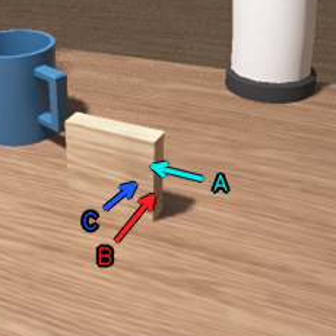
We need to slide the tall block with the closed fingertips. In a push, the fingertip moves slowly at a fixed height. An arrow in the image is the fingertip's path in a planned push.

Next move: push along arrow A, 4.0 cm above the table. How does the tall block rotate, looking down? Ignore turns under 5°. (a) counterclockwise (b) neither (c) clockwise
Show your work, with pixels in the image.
The push goes from (201, 178) to (153, 166).
In the image, it goes mostly left.
The center of mass is at (113, 166). Projected to the push's height, it's at (113, 156).
The push's line passes through the center of mass.
Pushing left, through the center of mass, slides it with almost no turn.
Answer: b
